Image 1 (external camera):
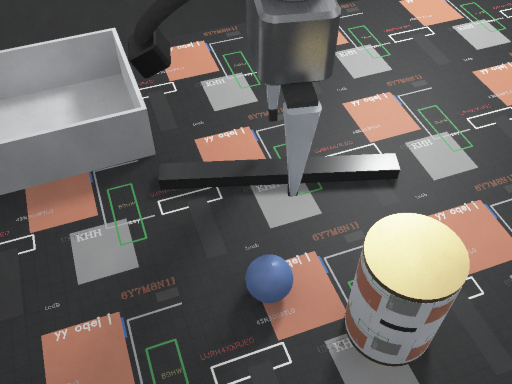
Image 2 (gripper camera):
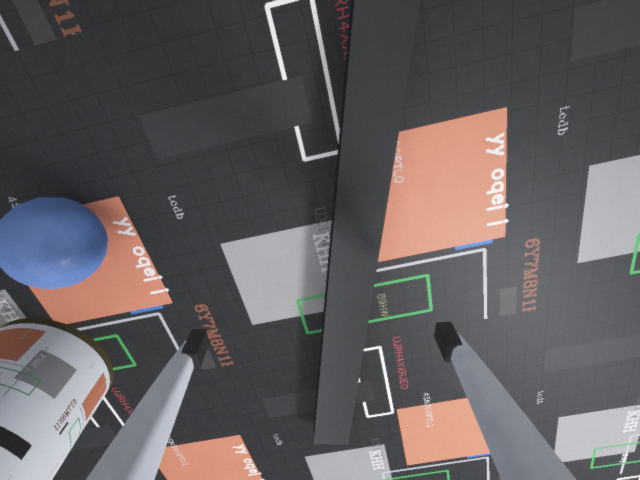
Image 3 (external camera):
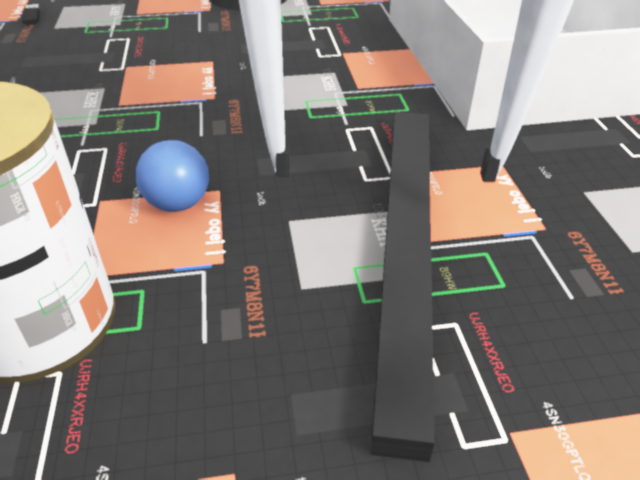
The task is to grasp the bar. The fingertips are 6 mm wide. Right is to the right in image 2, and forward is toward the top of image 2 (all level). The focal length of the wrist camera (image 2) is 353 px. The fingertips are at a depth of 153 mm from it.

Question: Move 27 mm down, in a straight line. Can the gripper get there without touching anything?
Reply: Yes.
